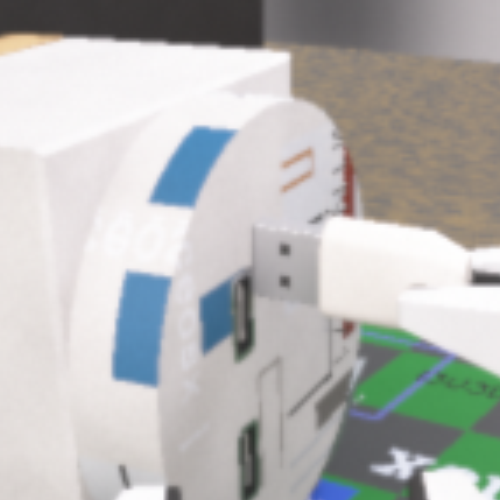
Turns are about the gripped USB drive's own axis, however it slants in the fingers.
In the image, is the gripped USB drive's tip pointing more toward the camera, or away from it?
Away
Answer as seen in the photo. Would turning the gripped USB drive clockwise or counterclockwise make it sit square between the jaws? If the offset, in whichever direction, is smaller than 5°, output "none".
none
